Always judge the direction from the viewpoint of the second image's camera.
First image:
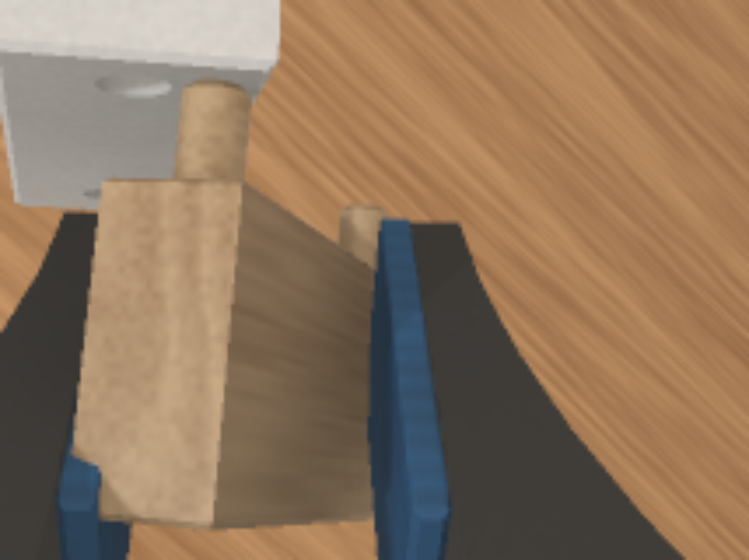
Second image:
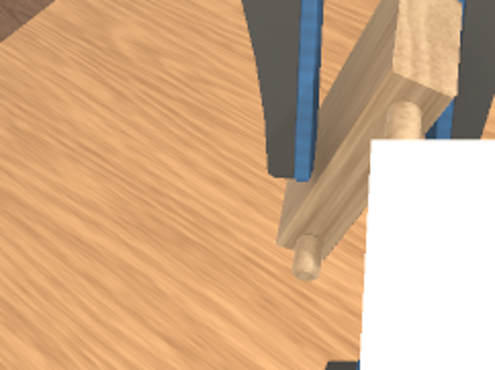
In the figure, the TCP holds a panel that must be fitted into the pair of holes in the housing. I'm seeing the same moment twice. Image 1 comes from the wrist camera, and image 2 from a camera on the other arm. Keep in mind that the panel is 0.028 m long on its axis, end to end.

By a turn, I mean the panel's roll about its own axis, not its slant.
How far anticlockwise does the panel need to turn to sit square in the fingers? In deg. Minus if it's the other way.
20

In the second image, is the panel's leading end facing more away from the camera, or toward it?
toward
